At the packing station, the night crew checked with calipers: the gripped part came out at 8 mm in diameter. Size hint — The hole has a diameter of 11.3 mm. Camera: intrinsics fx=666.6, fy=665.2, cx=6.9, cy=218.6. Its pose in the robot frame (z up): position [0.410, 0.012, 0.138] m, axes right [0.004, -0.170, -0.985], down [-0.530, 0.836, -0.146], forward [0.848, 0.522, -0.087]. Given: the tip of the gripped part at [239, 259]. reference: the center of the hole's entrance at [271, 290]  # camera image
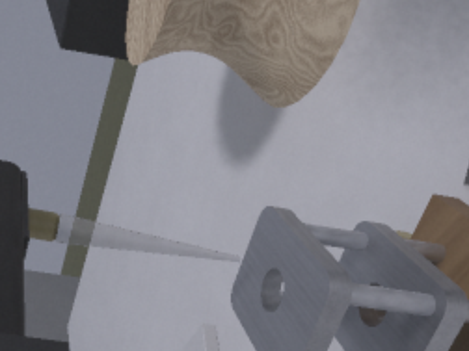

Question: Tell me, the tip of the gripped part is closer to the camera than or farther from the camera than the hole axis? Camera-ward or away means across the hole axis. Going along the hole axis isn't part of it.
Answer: Farther
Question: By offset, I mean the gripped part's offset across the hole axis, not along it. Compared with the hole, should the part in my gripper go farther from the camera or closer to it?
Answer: It should go closer to the camera.
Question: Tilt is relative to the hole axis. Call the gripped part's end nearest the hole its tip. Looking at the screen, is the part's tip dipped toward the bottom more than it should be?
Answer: Yes
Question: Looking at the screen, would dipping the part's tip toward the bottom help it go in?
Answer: No
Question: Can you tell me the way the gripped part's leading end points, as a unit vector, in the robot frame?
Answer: [-0.13, -0.05, -0.99]
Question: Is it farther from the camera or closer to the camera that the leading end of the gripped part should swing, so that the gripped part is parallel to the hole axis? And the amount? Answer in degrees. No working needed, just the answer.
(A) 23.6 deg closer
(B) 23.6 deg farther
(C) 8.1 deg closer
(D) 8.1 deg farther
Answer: D
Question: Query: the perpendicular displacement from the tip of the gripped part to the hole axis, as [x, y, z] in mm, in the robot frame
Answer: [-12.4, -0.2, 0.0]
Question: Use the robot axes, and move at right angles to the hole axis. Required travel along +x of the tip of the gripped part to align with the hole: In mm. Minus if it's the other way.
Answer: -12
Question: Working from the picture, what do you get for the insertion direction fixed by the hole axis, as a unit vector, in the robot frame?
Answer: [0.00, 0.00, -1.00]
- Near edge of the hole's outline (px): [283, 292]
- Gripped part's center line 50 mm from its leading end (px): [53, 227]
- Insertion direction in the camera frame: [0.99, 0.15, 0.09]
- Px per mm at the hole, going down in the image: 4.0
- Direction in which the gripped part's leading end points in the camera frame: [0.98, 0.17, -0.06]
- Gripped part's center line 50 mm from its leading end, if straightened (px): [54, 232]
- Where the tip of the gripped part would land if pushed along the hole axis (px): [256, 261]
